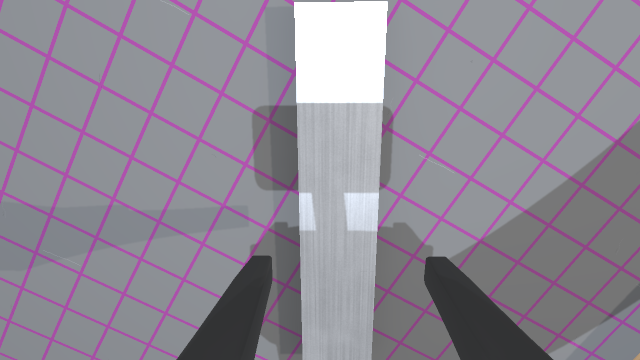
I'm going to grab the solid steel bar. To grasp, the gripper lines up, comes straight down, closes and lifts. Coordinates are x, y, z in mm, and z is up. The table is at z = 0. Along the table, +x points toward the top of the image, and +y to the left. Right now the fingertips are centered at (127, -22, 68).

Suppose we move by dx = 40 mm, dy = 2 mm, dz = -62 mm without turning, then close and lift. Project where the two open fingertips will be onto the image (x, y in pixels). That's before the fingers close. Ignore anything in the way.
(281, 132) and (393, 132)

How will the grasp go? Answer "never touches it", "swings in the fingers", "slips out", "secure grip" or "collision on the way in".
swings in the fingers

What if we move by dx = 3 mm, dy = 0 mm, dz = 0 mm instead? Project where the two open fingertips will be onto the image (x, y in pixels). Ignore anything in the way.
(271, 261) and (425, 262)

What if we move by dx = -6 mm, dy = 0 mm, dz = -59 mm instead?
(287, 219) and (393, 220)
